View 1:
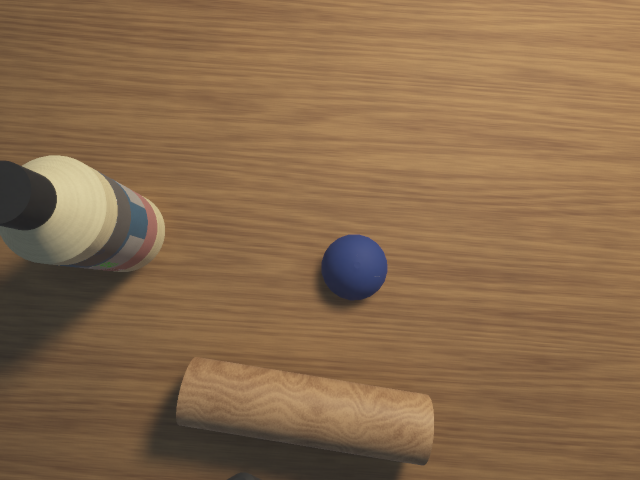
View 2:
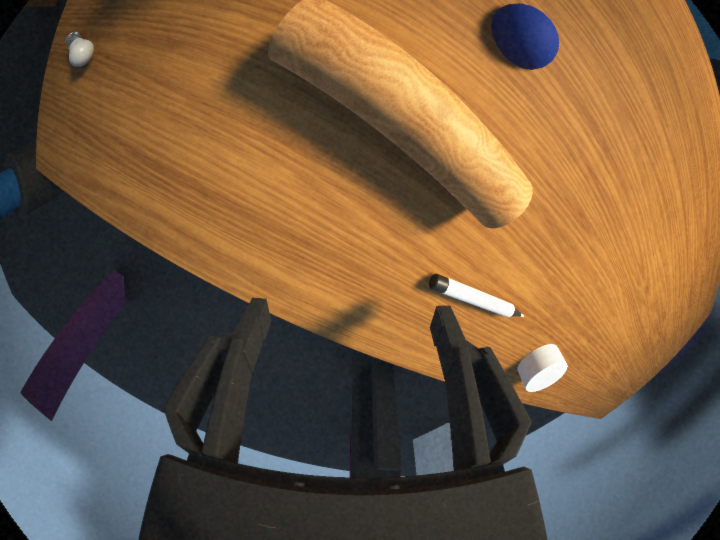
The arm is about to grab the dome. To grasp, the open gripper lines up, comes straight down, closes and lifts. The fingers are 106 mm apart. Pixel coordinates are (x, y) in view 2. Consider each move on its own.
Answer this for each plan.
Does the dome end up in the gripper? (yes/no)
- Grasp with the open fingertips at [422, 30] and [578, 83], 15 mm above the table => no
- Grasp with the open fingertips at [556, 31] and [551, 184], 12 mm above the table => no
